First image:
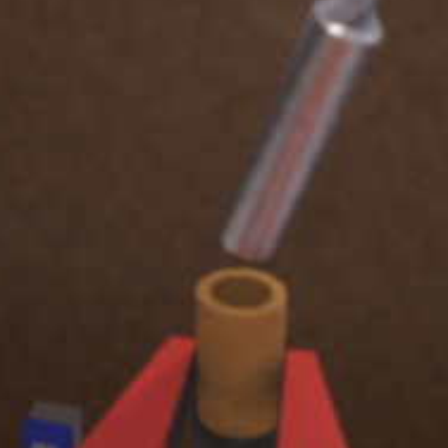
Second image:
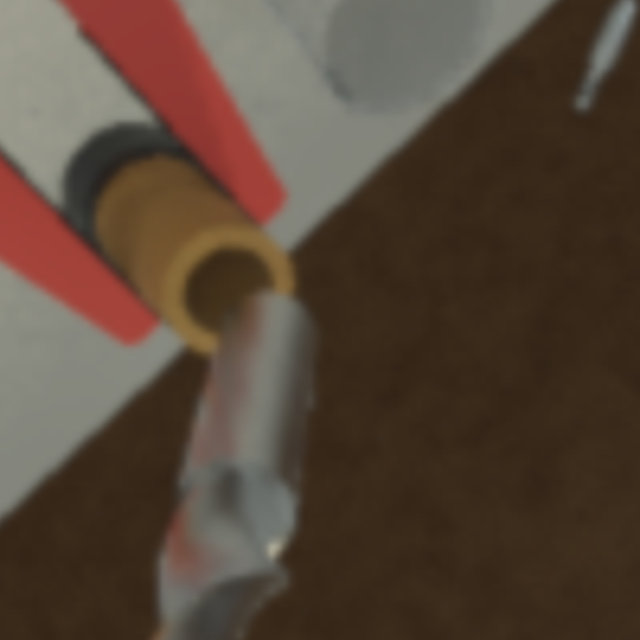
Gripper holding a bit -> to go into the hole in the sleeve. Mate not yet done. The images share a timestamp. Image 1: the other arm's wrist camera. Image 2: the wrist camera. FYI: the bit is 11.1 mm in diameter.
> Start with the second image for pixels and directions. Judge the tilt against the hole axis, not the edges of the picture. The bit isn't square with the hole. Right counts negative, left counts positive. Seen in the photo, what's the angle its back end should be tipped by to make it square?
-24°
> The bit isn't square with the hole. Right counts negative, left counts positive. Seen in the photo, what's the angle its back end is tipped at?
24°
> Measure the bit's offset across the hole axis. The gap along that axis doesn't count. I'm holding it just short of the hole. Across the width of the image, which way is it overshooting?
To the right.
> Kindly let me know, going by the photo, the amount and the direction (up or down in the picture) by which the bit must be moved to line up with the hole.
Up, 2.4 mm
